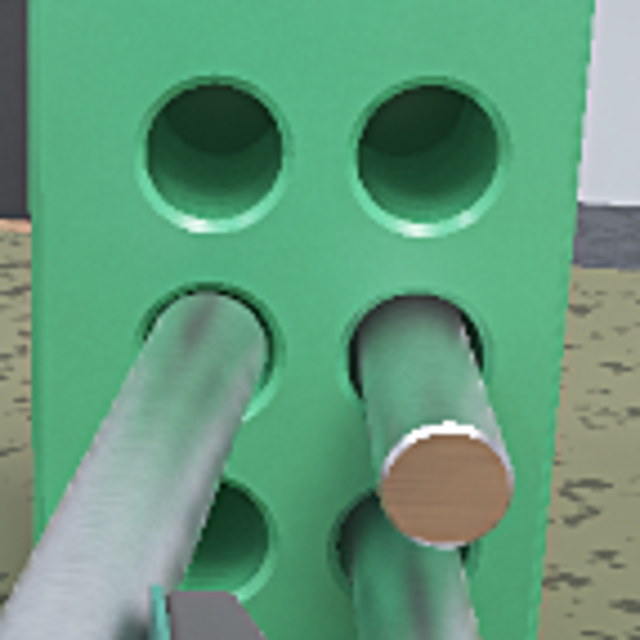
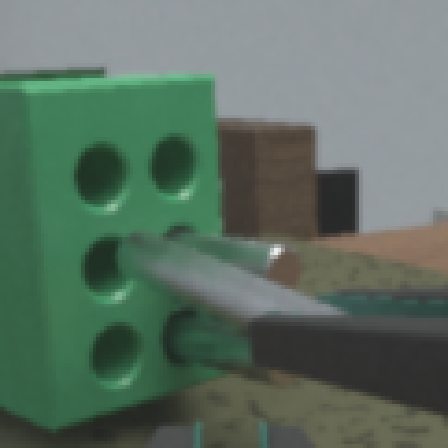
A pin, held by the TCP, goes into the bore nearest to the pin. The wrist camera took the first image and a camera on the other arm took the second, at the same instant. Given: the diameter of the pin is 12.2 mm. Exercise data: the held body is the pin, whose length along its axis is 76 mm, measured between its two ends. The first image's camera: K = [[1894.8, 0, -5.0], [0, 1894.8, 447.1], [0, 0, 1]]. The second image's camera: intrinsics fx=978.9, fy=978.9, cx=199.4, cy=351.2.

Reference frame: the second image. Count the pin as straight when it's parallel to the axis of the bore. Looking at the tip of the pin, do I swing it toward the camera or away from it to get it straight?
Toward
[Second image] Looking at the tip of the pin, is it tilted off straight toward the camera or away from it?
Away
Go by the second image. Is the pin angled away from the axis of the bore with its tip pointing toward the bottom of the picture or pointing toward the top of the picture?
Up
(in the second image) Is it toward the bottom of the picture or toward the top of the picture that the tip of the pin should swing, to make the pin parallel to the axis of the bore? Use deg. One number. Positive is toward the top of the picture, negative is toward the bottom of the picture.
-8
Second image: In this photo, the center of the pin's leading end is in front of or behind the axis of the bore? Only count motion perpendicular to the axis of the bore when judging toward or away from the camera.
In front
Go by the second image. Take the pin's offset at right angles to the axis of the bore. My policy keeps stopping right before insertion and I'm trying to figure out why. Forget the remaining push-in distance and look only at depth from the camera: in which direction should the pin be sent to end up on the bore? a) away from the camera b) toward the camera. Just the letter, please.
a
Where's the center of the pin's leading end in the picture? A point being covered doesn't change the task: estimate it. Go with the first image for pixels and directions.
[209, 345]
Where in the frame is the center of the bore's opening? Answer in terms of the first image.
[208, 356]
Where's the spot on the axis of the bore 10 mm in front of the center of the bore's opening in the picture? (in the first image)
[205, 384]
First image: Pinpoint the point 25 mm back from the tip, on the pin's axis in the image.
[163, 445]
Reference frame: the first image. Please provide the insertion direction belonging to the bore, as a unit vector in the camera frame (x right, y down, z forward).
[0.13, -0.34, 0.93]
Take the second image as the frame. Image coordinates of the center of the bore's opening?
[110, 268]
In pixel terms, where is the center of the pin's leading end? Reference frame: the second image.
[138, 254]
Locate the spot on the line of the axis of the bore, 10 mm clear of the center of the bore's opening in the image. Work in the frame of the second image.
[134, 273]
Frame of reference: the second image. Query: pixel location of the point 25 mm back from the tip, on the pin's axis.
[194, 280]
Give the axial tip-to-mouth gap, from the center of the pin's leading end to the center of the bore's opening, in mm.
11.9 mm
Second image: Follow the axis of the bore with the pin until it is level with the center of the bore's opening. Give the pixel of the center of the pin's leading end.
[109, 249]
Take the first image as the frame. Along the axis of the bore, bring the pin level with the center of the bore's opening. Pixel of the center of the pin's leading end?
[212, 314]
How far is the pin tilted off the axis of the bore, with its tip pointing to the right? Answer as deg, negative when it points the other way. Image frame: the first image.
8
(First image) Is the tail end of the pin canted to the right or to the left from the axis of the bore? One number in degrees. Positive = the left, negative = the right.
8
